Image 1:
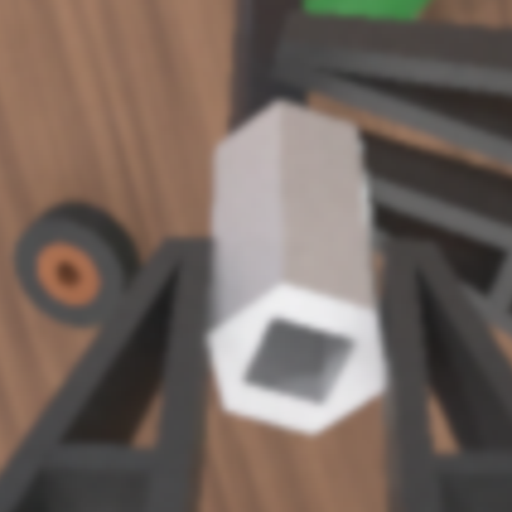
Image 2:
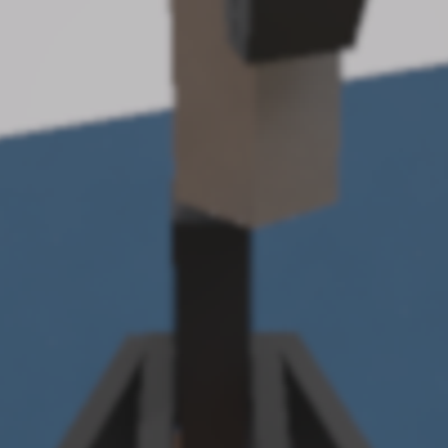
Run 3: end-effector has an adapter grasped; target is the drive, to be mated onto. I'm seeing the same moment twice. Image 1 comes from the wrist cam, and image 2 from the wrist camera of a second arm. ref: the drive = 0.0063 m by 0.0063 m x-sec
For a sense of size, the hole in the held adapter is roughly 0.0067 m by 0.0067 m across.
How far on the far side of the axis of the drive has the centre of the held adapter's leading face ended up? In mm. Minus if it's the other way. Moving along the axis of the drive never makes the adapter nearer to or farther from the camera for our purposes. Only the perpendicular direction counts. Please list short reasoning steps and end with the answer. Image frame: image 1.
Image 1: leading end at [292, 168], drive at [266, 186]
Image 2: leading end at [257, 178], drive at [211, 190]
Let g be the gap along the axis, d the offset away from image 1's camera, and s the offset to the right in image 1
s ≈ 2.2 mm
In image 1 it looks -1.5 mm out along the axis: 0.52 g + 0.85 d - 0.01 s = -1.5
In image 2 it looks 0.9 mm out along the axis: 0.83 g - 0.17 d - 0.53 s = 0.9
Solving: g = 1.9 mm, d = -2.9 mm
=> -2.9
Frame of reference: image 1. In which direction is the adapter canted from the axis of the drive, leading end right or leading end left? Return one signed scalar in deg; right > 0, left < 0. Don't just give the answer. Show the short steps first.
Leading end at [292, 168]
20 mm back along its center line: [296, 304]
If it were straight, that would be at [294, 302]
The difference has a component of 2.7 px right
At about 13.12 px/mm, that's 2.7 / 13.12 = 0.2 mm
Its rear end leans asin(0.2 / 20) = 1° that way, so its leading end points left
=> -1
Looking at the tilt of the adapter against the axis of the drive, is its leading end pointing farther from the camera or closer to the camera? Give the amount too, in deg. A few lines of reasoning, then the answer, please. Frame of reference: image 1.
Leading end at [292, 168]
20 mm back along its center line: [296, 304]
If it were straight, that would be at [294, 302]
The difference has a component of 1.8 px farther from the camera
At about 10.65 px/mm, that's 1.8 / 10.65 = 0.2 mm
Its rear end leans asin(0.2 / 20) = 1° that way, so its leading end points closer to the camera
=> Closer, 1°
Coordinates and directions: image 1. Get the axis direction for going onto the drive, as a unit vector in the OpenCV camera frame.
[0.00, -0.42, 0.91]
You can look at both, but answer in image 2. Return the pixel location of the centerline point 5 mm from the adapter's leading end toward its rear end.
[257, 122]
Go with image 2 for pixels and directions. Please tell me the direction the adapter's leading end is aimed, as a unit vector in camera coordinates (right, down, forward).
[0.02, 0.85, 0.53]
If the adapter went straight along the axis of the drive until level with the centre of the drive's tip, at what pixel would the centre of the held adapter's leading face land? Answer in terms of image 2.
[256, 198]
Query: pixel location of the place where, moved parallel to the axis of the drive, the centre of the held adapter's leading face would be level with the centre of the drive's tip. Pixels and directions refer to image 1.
[292, 157]
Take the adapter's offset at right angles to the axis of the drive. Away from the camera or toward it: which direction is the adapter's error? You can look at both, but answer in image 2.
Toward the camera.
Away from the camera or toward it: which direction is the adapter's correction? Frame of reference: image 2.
Away from the camera.
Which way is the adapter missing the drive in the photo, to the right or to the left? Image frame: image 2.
It's missing it to the right.
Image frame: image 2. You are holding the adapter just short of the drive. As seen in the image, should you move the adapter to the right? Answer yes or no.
No
